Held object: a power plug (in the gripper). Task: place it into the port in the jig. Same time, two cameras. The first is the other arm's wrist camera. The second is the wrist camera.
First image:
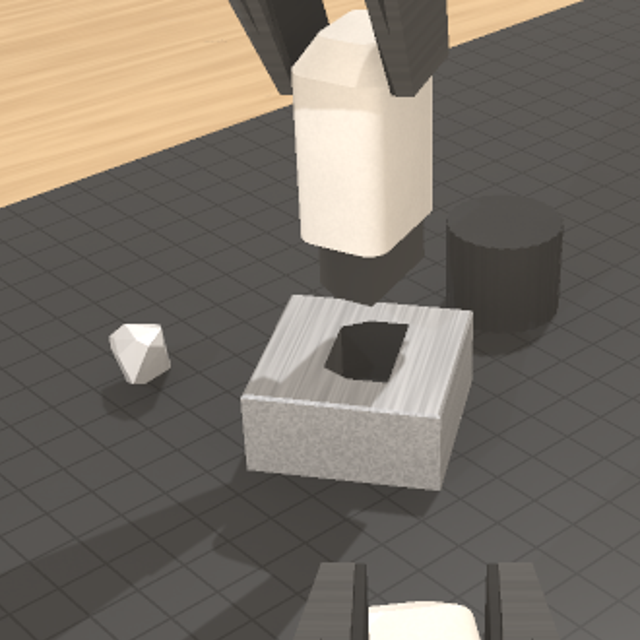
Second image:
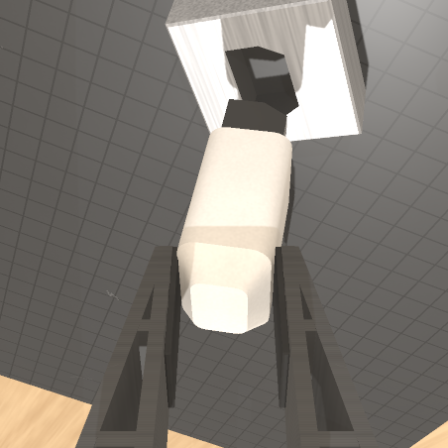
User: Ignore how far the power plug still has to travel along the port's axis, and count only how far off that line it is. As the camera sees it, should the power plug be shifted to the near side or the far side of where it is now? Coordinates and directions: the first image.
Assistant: the near side
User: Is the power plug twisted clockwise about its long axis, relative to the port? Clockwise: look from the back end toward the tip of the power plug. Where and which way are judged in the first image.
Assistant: Yes
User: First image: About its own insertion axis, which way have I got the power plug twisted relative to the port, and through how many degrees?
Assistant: Clockwise, through 16 degrees.
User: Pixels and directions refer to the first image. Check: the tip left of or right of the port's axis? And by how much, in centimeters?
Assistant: Right, 0.1 cm
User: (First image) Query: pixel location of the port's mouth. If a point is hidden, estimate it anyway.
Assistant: (365, 349)
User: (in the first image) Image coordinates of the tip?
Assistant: (369, 274)
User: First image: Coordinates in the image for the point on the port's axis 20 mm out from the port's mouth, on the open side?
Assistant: (363, 267)
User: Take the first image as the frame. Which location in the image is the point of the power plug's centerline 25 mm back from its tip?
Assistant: (366, 164)
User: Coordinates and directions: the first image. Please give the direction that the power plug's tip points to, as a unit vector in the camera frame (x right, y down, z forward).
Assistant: [0.00, 0.78, 0.62]
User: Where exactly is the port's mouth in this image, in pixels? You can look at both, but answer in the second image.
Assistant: (264, 84)
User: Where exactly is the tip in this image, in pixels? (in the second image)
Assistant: (257, 137)
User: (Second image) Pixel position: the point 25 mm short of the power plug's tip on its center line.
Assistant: (241, 210)
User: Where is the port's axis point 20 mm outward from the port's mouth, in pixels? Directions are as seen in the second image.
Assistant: (252, 136)
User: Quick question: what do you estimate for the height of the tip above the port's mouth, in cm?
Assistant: 1.6 cm
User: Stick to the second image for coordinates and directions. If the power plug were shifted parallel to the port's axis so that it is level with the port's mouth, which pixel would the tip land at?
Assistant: (266, 96)
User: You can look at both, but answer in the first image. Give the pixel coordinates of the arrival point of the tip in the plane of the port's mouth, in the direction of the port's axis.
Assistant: (371, 340)
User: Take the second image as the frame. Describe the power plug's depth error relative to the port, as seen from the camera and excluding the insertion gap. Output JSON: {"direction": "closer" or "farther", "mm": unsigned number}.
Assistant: {"direction": "farther", "mm": 4}
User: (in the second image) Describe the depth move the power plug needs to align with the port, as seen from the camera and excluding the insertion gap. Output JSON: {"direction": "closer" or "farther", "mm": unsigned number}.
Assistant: {"direction": "closer", "mm": 4}
